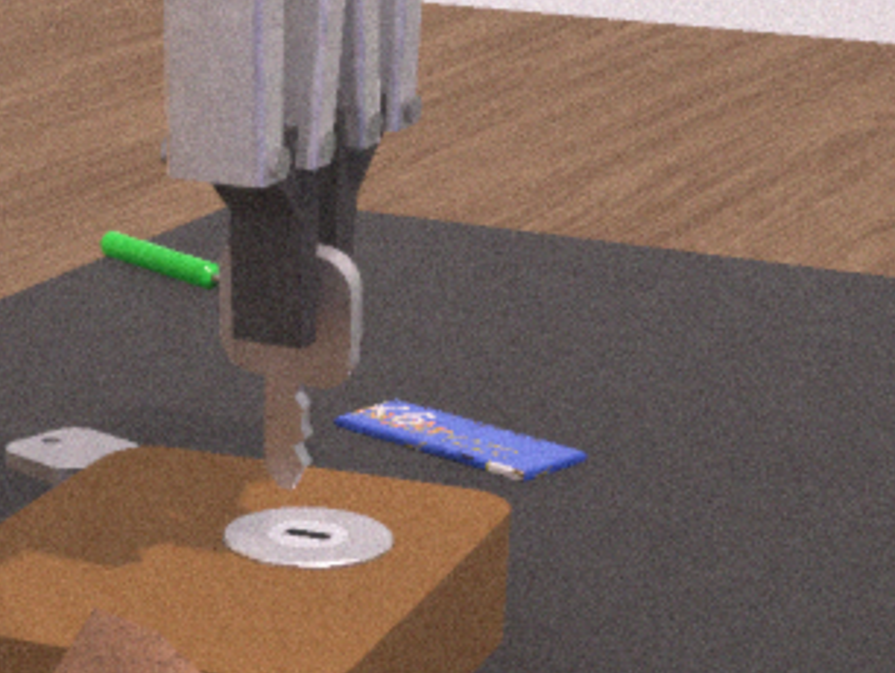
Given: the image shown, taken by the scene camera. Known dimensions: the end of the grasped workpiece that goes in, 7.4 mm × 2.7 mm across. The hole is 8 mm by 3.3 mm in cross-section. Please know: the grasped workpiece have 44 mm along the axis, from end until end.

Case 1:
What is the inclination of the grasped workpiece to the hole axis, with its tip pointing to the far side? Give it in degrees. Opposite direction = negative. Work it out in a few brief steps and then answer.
If it were straight, the grasped workpiece would be seen about 72° from end-on
It's seen about 58° from end-on
Its back end leans 72 - 58 = 14° to the near side, so its tip points to the far side
So: +14

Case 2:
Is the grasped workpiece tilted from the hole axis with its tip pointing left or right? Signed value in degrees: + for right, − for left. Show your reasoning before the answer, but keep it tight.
Tip at (289, 484)
20 mm back along its center line: (289, 378)
If it were straight, that would be at (292, 367)
The difference has a component of 2.5 px left
At about 6.21 px/mm, that's 2.5 / 6.21 = 0.4 mm
Its back end leans asin(0.4 / 20) = 1° that way, so its tip points right
So: +1

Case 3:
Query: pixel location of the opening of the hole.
(307, 534)

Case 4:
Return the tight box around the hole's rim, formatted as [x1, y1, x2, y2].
[281, 528, 333, 540]

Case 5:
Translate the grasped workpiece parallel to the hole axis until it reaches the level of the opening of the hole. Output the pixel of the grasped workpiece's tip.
(287, 540)
